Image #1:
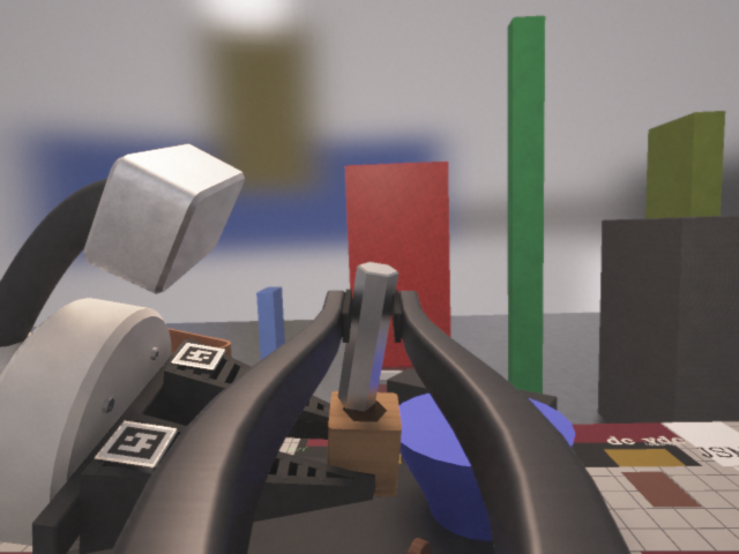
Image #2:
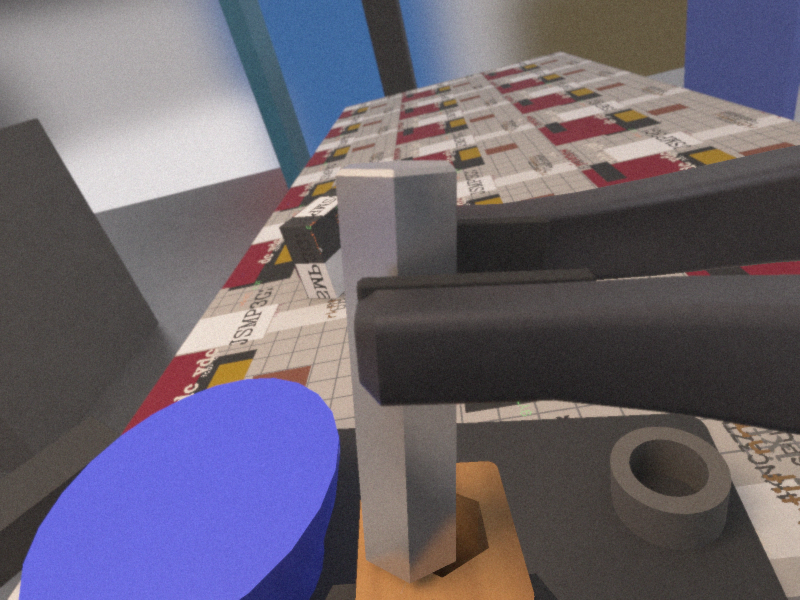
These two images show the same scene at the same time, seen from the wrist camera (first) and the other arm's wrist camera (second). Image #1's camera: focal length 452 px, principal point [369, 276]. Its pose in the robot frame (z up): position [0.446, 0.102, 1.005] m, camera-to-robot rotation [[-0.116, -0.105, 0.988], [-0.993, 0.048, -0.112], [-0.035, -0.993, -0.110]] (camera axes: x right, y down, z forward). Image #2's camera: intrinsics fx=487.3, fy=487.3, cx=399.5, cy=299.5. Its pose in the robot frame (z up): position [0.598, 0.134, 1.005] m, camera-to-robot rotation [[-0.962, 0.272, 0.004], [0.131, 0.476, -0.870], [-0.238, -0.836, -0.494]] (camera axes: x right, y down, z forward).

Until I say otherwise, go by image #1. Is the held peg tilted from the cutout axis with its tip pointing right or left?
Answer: left
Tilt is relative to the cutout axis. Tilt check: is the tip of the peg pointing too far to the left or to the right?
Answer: left
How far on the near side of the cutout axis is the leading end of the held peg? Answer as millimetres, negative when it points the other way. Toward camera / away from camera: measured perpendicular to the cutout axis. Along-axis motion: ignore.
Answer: -4
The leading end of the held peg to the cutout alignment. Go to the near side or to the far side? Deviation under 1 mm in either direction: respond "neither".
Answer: near side
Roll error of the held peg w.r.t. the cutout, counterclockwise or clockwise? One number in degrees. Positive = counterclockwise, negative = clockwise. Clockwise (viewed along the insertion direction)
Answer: -4
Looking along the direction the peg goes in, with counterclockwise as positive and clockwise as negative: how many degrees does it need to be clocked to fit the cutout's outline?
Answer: 4°
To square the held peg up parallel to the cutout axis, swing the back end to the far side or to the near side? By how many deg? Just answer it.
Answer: 0°
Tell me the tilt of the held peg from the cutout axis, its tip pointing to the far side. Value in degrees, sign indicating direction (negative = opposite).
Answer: 0
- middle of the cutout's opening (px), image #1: [364, 409]
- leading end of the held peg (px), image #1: [356, 401]
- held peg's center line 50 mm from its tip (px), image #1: [377, 273]
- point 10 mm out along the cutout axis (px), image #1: [366, 385]
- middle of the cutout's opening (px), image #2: [436, 526]
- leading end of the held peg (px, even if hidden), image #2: [411, 542]
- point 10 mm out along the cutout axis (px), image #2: [435, 475]
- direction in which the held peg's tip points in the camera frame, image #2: [0.04, 0.94, 0.34]
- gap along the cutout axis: 1 mm
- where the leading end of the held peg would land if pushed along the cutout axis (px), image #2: [411, 546]
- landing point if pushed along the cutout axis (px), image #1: [356, 403]
